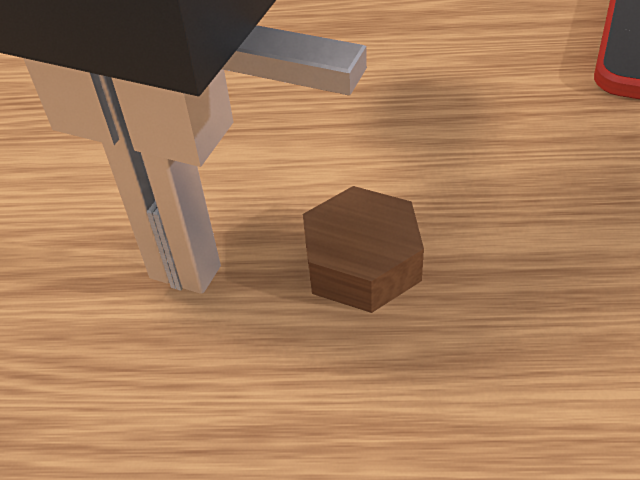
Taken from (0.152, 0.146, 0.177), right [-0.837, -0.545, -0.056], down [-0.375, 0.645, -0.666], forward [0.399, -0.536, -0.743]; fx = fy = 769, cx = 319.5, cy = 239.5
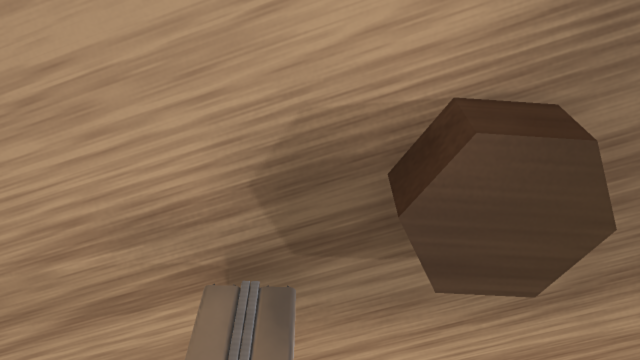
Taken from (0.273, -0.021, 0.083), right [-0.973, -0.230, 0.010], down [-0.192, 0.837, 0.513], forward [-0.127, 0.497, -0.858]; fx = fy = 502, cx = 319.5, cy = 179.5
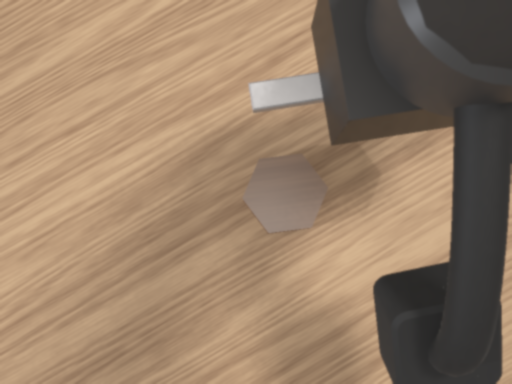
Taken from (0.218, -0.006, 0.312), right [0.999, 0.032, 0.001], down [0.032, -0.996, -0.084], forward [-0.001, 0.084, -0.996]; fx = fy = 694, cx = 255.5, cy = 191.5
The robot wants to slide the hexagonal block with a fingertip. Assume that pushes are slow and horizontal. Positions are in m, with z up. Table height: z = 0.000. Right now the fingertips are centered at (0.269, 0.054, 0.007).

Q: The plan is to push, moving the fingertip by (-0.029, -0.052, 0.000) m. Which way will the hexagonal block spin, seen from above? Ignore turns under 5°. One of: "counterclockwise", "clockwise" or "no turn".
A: clockwise

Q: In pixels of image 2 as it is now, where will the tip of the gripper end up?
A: (483, 101)
